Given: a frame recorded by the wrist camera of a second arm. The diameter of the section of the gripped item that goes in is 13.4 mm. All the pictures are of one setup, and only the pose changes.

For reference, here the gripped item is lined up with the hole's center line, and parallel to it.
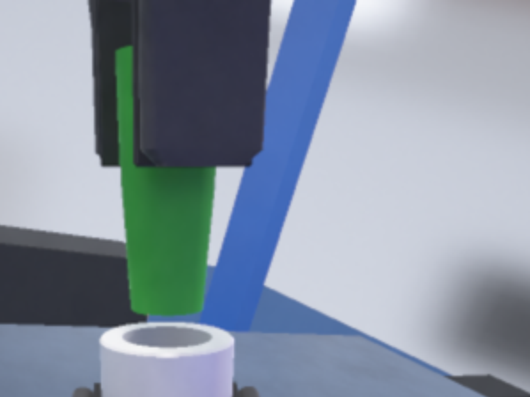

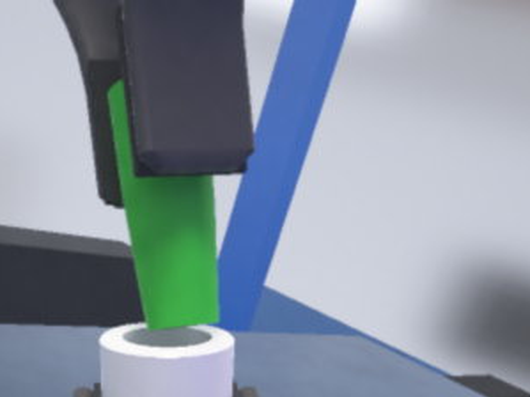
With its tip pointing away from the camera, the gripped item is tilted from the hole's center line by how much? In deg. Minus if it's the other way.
-14.4
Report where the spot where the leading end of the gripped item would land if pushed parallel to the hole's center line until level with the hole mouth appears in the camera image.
(183, 339)
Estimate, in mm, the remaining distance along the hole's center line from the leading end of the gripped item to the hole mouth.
2 mm

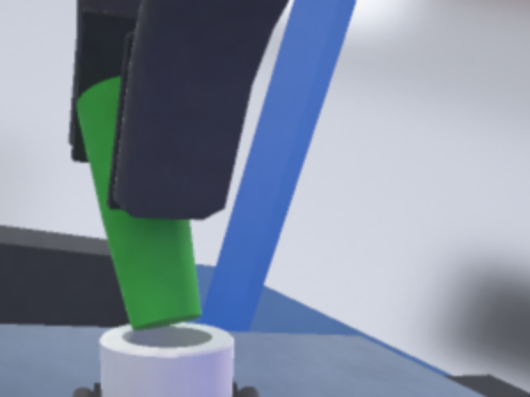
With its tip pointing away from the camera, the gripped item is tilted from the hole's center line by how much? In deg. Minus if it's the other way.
-18.7
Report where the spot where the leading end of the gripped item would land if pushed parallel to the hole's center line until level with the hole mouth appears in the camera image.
(166, 336)
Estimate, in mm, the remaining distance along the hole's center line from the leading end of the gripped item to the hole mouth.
2 mm

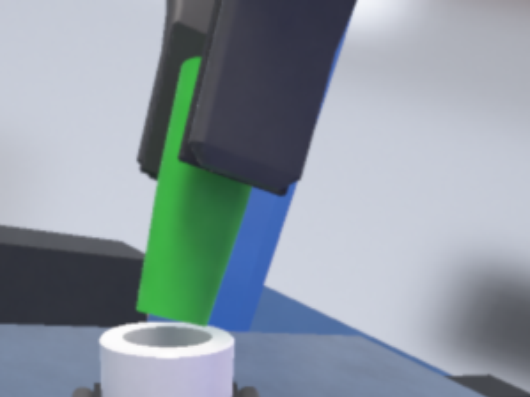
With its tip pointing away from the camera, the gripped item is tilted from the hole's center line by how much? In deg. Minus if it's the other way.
-11.1
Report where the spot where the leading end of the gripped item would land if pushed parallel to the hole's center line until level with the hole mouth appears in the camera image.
(171, 339)
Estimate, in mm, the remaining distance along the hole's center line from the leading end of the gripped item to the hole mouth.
3 mm

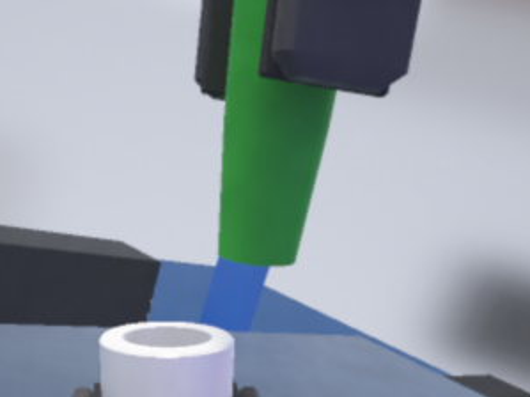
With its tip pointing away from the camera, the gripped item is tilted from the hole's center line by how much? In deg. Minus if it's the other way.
5.3
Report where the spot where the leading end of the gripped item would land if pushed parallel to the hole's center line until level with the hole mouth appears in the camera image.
(251, 346)
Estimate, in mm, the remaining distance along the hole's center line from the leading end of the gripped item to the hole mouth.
13 mm

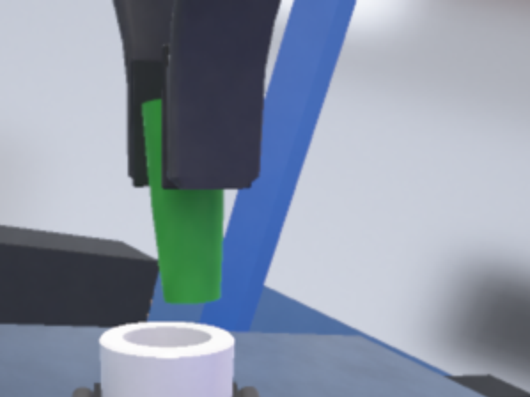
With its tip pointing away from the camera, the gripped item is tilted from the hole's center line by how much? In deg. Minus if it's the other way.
-1.2
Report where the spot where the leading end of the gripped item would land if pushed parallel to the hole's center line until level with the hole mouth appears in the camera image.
(192, 303)
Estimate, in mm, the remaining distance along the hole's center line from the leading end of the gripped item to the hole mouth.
1 mm
